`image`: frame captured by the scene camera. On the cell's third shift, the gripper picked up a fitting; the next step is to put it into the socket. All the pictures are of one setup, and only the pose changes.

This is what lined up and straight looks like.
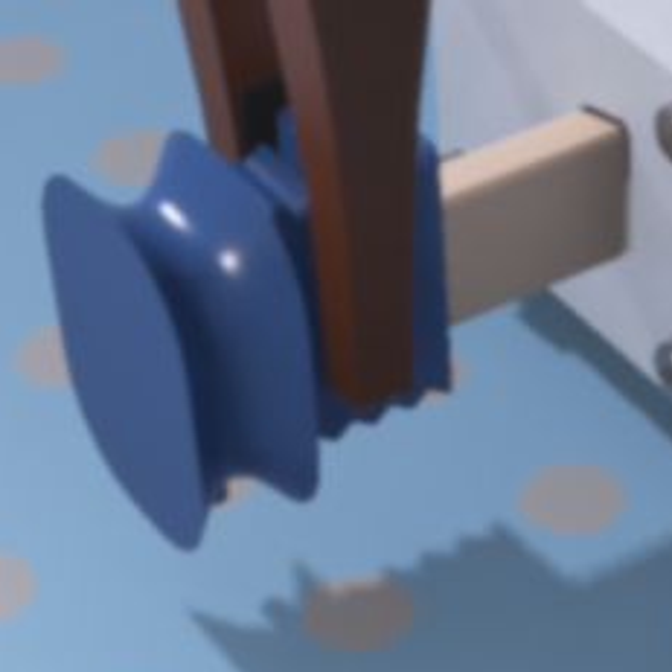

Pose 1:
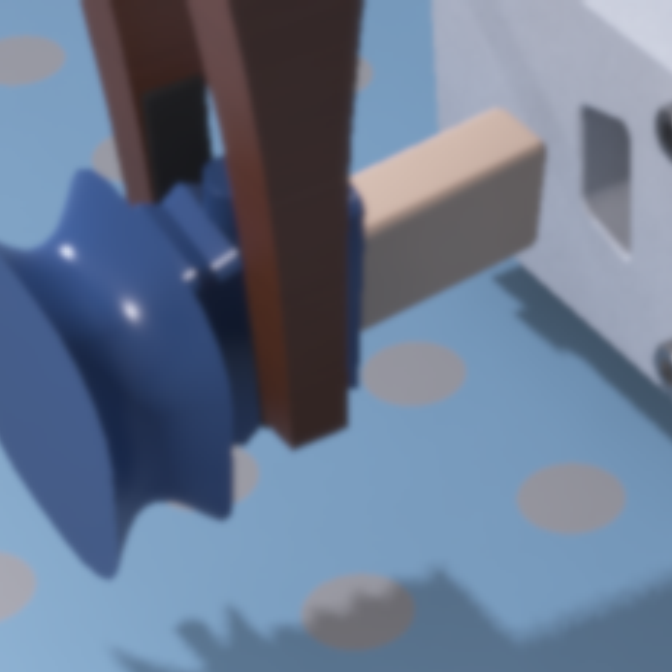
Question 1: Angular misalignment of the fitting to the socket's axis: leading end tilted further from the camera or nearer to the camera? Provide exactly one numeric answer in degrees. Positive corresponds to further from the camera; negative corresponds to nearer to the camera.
-1.5
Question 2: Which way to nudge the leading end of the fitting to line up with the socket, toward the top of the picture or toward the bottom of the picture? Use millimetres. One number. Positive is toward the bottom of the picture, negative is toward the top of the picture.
+4
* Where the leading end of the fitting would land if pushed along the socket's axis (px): (601, 137)
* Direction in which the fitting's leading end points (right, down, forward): [0.81, -0.47, 0.36]

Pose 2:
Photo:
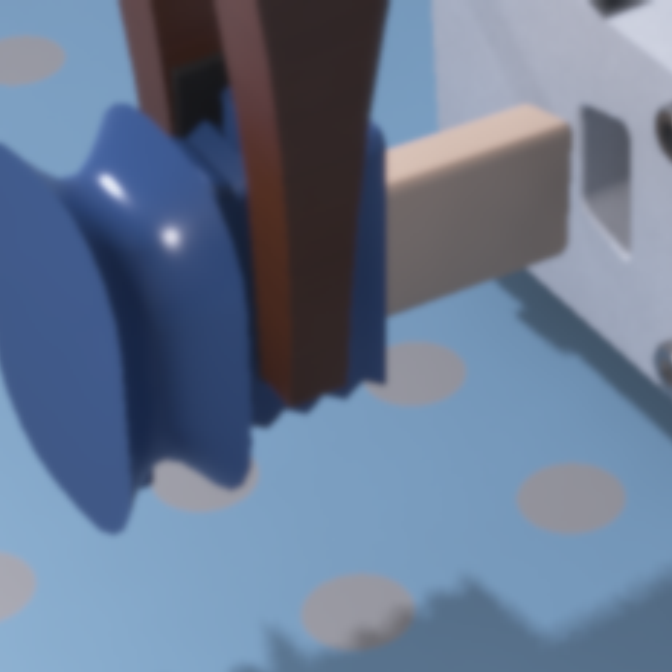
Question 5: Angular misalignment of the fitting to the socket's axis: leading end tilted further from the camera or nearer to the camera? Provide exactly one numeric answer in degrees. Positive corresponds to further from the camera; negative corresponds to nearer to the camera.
+2.0
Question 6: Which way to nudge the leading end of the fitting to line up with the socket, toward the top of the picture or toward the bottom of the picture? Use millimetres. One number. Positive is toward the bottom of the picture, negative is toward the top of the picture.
+3
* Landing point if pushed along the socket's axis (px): (603, 149)
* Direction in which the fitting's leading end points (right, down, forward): [0.82, -0.37, 0.43]

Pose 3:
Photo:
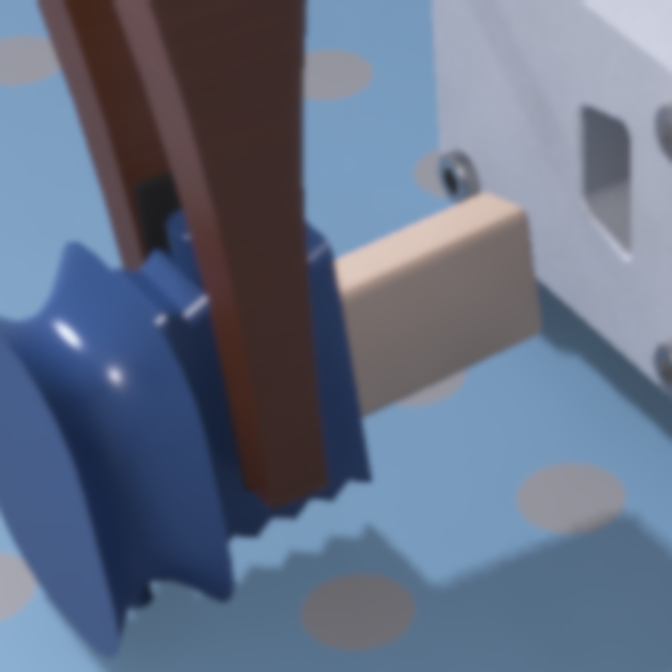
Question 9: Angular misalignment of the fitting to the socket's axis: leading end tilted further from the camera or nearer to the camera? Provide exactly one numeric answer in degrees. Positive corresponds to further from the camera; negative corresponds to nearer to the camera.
-1.9
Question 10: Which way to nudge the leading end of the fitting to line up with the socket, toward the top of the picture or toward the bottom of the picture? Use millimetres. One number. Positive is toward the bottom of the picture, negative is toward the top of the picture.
-4
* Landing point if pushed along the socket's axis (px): (606, 218)
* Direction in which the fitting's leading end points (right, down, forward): [0.82, -0.44, 0.36]

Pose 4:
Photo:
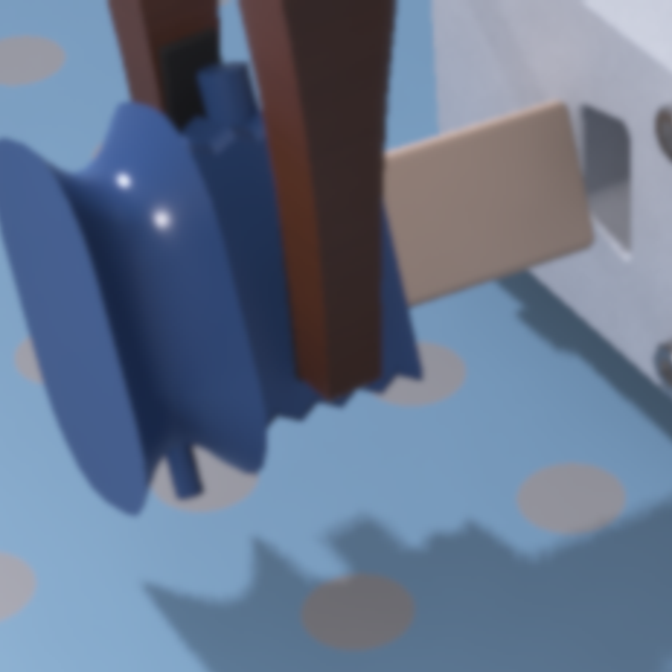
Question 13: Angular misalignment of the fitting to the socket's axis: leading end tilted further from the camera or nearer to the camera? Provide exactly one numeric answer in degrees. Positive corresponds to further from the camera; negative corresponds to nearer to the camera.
-2.2
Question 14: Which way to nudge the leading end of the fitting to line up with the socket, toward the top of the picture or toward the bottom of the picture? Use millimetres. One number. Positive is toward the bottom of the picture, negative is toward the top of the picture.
+2
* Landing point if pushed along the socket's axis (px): (579, 163)
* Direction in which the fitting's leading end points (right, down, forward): [0.86, -0.35, 0.37]

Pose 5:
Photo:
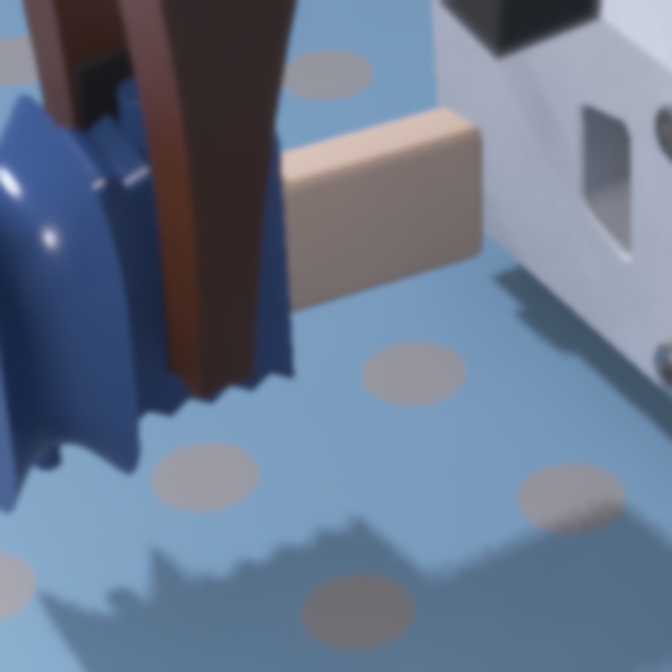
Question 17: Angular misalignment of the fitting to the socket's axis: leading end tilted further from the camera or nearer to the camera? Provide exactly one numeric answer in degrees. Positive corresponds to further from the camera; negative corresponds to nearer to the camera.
-2.7
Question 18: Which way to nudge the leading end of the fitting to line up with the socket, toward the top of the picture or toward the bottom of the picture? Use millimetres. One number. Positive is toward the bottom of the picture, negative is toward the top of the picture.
+5
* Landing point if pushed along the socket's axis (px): (559, 136)
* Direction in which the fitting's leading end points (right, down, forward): [0.87, -0.33, 0.36]

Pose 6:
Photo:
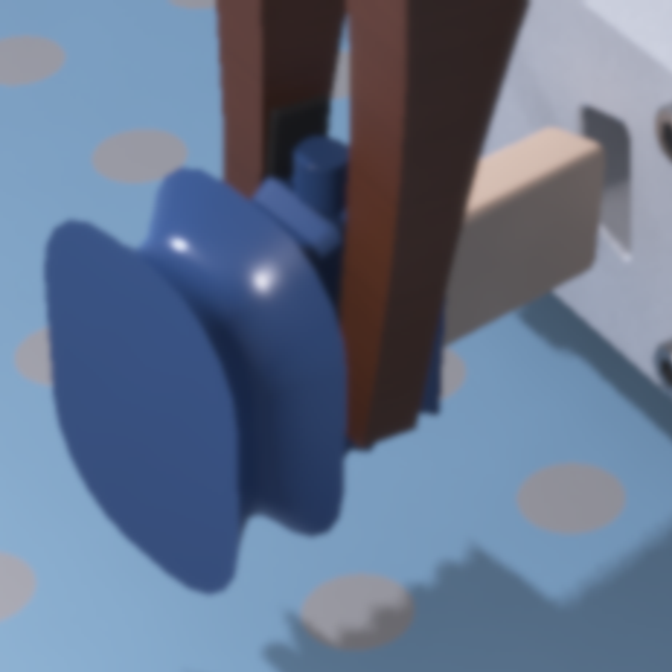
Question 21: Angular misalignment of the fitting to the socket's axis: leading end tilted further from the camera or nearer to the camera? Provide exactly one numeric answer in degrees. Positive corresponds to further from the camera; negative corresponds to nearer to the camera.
+8.5
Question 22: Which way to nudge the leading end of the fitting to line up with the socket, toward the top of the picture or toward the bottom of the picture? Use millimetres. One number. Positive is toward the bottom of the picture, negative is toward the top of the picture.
0
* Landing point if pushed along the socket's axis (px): (598, 180)
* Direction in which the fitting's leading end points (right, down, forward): [0.72, -0.47, 0.51]
